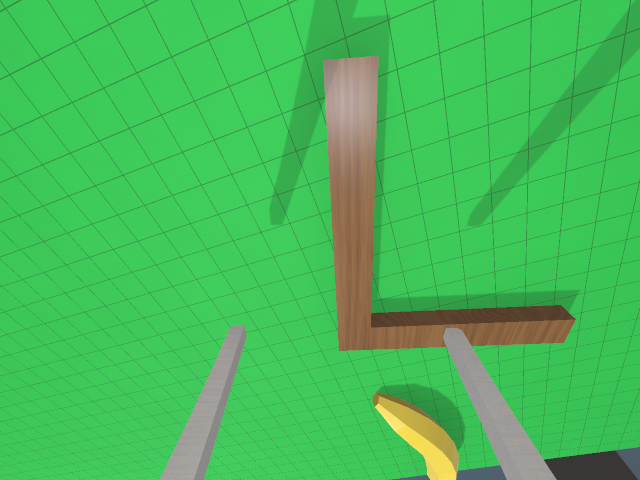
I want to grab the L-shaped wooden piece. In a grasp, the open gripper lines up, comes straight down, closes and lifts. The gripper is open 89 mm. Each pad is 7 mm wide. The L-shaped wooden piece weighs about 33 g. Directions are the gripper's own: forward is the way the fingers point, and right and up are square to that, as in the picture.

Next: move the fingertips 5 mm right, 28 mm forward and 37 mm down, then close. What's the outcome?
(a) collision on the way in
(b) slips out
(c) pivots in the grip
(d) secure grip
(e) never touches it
a

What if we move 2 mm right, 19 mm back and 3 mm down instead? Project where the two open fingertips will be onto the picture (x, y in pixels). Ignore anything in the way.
[239, 372] and [465, 375]

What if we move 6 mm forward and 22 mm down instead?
[254, 351] and [430, 353]
